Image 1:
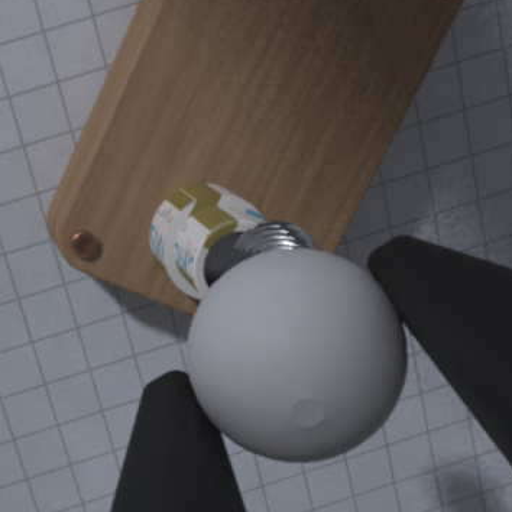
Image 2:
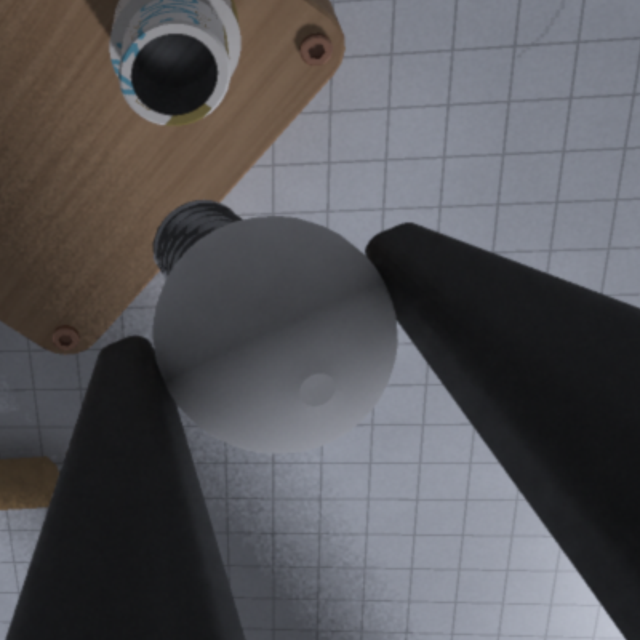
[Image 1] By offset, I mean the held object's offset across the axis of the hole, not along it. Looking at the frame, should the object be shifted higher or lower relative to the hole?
Lower
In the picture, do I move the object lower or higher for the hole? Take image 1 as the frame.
Move it lower in the picture.
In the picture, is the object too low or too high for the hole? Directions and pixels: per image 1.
It's too high in the picture.
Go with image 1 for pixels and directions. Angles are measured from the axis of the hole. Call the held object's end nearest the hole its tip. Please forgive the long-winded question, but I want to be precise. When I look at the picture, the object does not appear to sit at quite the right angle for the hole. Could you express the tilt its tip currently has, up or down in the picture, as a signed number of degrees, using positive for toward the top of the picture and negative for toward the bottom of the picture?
+10°
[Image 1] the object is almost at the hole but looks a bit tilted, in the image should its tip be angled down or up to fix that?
its tip should be angled down.
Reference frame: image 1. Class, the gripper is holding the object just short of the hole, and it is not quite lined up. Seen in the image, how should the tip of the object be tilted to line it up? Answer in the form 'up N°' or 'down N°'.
down 10°
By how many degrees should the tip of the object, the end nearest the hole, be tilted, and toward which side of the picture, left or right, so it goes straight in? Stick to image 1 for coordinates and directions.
14° to the left
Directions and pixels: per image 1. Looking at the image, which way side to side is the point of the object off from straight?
Right
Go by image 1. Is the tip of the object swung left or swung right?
It's swung right.
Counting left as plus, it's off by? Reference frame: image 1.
5.6 mm
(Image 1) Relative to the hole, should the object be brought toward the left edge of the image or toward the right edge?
It should be brought toward the right edge.
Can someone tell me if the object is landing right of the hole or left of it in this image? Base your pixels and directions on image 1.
It's landing left of it.
